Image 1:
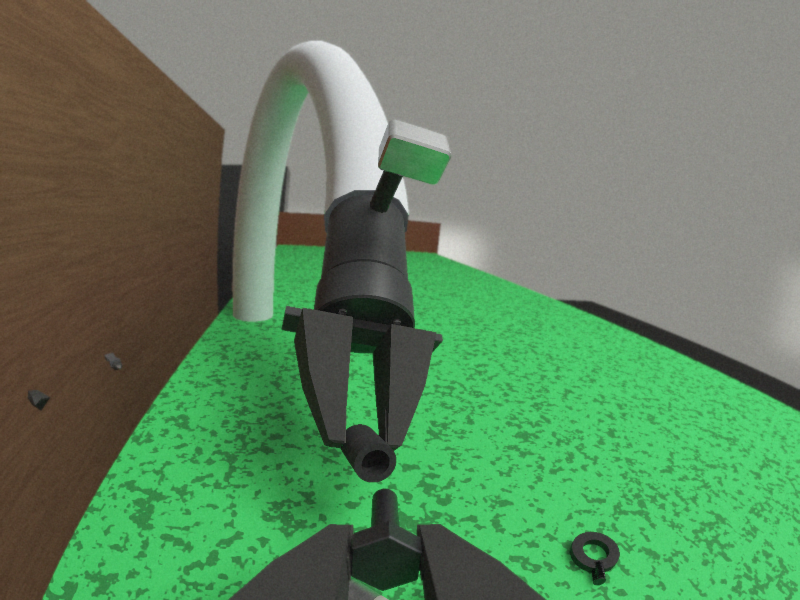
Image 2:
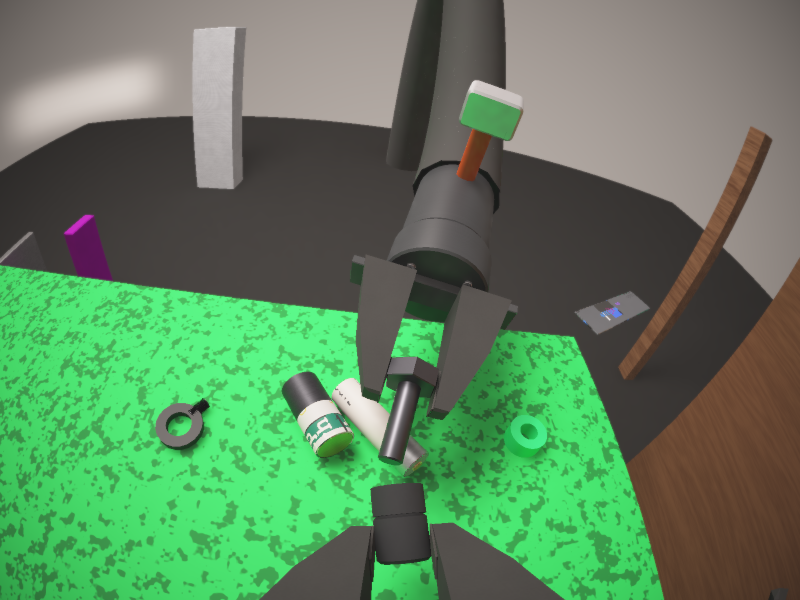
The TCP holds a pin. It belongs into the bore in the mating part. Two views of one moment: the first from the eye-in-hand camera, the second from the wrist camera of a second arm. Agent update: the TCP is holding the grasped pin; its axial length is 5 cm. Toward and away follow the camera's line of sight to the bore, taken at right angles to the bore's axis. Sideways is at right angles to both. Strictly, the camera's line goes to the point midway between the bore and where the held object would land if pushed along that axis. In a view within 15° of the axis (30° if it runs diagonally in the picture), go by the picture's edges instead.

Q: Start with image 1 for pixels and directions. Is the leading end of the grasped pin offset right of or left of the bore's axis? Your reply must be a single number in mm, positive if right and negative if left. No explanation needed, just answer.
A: -7.0
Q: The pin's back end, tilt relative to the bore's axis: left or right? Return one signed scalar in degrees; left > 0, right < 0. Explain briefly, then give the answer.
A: Tip at [384, 498]
30 mm back along its center line: [385, 534]
If it were straight, that would be at [410, 531]
The difference has a component of 21.5 px left
At about 2.49 px/mm, that's 21.5 / 2.49 = 8.6 mm
Its back end leans asin(8.6 / 30) = 17° that way, so its tip points right
=> +17
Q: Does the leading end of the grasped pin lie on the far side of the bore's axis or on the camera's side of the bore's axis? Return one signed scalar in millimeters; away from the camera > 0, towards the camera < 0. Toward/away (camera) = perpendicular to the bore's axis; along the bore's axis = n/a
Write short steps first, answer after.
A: Image 1: tip at [384, 498], bore at [375, 463]
Image 2: tip at [389, 461], bore at [396, 487]
Let g be the gap along the axis, d the offset away from image 1's camera, and s the offset to the right in image 1
s ≈ -7.0 mm
In image 1 it looks 15.7 mm out along the axis: 0.51 g + 0.86 d + 0.03 s = 15.7
In image 2 it looks 11.9 mm out along the axis: 0.99 g - 0.09 d + 0.09 s = 11.9
Solving: g = 13.6 mm, d = 10.4 mm
=> +10.4
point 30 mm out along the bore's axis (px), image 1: [399, 490]
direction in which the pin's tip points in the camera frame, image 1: [-0.05, -0.01, 1.00]
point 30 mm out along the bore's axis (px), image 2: [389, 419]
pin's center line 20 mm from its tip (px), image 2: [400, 422]
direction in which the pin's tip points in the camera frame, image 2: [-0.23, 0.75, -0.62]
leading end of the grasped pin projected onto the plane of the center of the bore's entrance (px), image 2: [392, 490]
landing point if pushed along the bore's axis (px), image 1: [375, 485]
